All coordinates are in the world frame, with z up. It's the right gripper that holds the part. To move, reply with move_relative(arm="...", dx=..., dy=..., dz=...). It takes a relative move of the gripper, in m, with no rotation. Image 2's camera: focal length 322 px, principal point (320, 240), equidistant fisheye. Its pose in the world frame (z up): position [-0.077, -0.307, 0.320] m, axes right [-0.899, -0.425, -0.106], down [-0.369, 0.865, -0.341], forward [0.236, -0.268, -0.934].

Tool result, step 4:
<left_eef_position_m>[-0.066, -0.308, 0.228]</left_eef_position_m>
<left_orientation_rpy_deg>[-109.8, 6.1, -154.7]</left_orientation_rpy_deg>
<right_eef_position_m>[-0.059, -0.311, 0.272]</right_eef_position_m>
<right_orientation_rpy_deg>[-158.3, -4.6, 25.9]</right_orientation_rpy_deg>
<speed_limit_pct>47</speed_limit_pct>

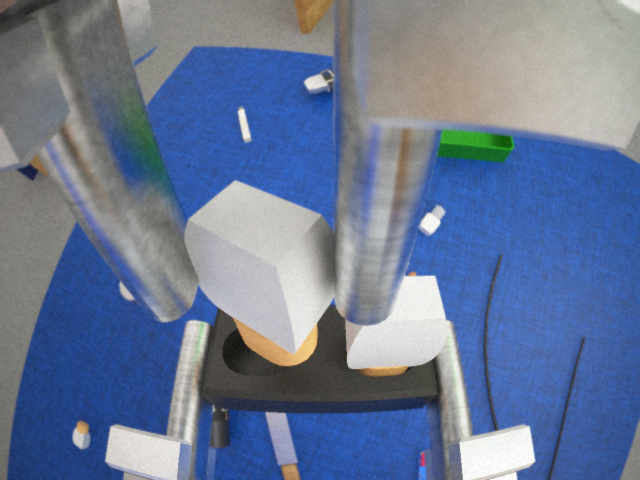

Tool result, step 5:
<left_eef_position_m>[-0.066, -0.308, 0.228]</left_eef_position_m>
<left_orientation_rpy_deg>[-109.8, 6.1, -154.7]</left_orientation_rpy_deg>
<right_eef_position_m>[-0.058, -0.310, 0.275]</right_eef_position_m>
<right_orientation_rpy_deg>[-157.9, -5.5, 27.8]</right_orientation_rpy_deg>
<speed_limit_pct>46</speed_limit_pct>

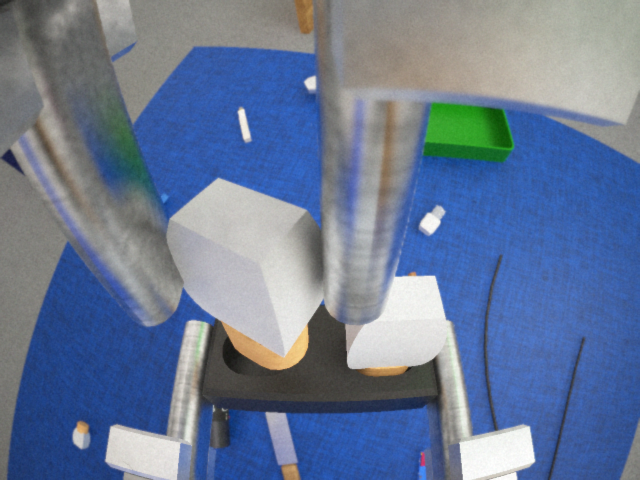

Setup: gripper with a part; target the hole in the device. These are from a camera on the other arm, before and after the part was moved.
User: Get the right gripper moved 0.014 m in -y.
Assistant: move_relative(arm="right", dx=0.000, dy=-0.014, dz=0.000)
